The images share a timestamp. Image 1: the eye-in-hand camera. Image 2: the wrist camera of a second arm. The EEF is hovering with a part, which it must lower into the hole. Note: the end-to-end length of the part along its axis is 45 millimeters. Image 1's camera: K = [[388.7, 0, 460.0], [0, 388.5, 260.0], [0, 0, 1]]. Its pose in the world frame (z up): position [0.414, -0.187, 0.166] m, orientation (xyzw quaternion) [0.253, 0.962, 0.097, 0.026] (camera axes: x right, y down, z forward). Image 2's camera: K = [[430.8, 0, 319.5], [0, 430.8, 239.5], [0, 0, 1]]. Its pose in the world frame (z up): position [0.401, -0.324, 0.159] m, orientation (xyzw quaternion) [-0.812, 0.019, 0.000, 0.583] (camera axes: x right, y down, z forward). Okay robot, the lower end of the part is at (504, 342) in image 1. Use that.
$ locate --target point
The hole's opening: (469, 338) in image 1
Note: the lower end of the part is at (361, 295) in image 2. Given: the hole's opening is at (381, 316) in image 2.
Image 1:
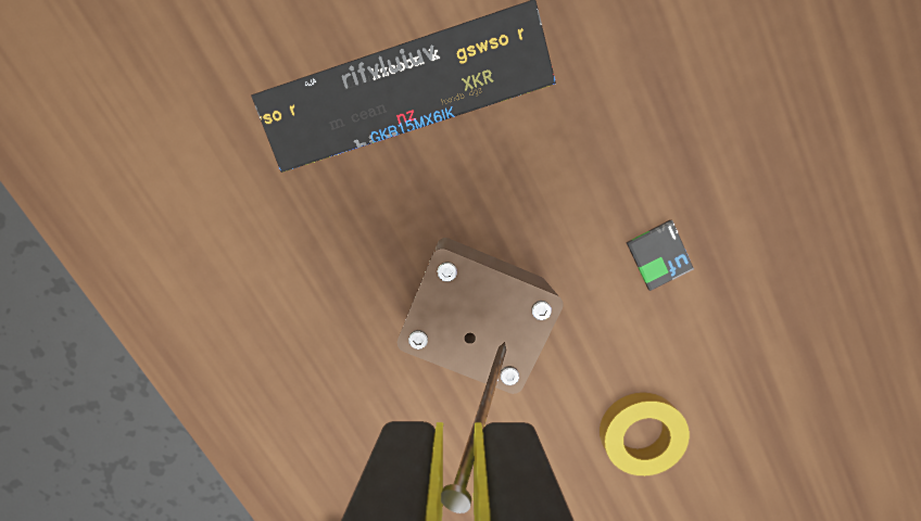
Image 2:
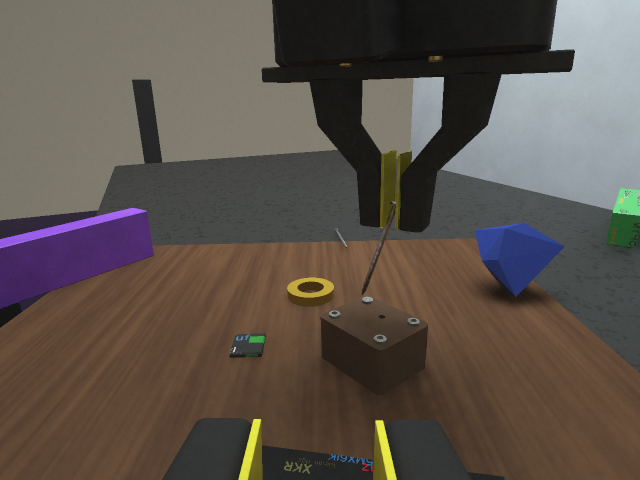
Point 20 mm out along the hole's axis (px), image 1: (471, 371)
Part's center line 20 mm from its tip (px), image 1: (488, 393)
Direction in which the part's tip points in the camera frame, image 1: [0.27, -0.36, 0.89]
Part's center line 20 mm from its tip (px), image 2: (376, 256)
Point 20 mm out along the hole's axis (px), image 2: (382, 277)
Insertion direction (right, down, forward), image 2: [0.02, 0.95, 0.32]
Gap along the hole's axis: 10.5 mm
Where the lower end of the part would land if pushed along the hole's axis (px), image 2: (361, 316)
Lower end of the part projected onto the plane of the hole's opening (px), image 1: (500, 327)
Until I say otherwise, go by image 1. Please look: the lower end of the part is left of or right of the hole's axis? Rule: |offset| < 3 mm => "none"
Right
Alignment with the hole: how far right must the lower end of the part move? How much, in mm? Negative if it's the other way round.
-9.1
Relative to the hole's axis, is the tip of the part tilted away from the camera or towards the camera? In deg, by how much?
8° towards
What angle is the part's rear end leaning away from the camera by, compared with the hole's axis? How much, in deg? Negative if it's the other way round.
8
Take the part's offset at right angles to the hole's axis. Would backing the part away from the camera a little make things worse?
No
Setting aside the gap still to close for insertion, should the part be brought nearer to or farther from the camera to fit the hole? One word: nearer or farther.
farther
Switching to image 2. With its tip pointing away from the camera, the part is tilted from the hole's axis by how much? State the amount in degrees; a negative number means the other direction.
-4
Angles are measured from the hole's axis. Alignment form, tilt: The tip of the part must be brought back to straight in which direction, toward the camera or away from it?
The tip must be brought back 4° away from the camera.
